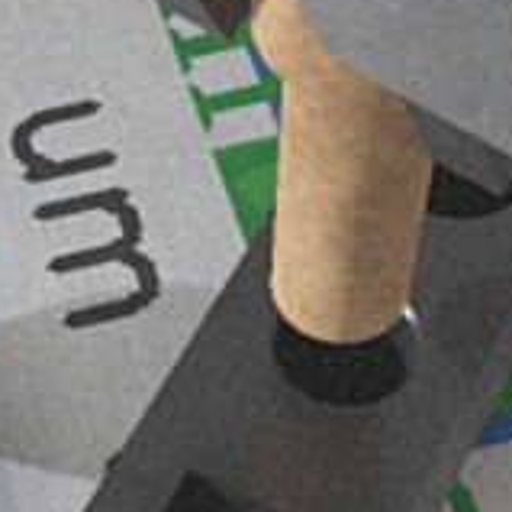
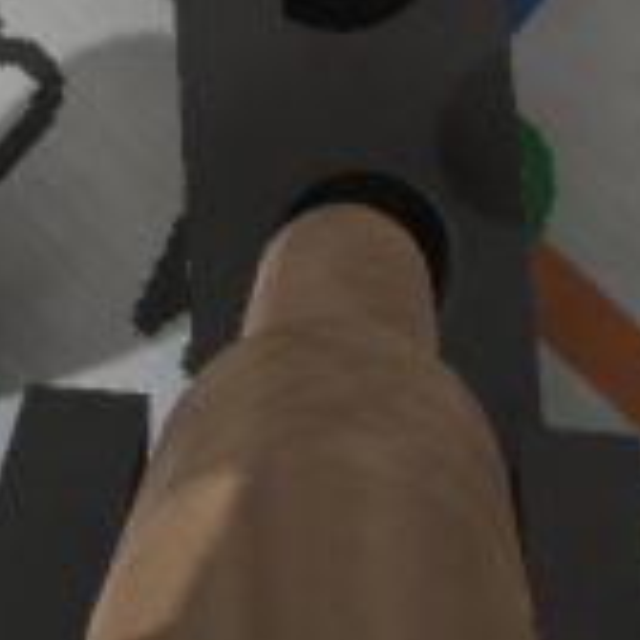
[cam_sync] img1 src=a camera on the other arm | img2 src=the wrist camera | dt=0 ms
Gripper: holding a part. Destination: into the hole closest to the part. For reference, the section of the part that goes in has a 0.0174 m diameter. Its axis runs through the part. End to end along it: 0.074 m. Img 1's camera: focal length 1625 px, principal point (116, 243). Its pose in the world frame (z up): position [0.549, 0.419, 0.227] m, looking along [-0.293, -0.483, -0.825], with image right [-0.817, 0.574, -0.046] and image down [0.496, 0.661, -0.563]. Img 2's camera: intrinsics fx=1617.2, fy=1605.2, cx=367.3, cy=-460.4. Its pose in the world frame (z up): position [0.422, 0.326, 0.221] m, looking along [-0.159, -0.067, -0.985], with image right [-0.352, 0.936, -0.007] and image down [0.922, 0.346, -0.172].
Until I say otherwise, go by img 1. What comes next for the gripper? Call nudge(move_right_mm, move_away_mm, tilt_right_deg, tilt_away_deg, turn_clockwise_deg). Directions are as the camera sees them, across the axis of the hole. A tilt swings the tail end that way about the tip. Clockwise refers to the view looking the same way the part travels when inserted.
nudge(1.7, -0.9, 0, 0, 0)
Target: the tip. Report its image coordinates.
(340, 283)
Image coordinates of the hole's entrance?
(346, 341)
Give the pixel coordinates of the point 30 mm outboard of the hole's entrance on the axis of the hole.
(364, 210)
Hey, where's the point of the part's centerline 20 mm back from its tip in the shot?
(351, 190)
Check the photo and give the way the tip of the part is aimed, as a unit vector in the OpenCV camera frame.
[0.05, 0.56, 0.82]
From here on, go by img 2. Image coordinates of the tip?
(343, 297)
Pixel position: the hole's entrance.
(364, 264)
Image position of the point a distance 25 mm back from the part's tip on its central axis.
(336, 384)
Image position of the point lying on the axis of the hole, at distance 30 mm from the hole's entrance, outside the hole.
(361, 357)
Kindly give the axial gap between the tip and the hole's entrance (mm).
12
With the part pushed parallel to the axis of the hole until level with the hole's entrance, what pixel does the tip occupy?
(345, 263)
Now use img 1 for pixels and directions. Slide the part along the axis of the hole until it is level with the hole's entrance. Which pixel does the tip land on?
(334, 333)
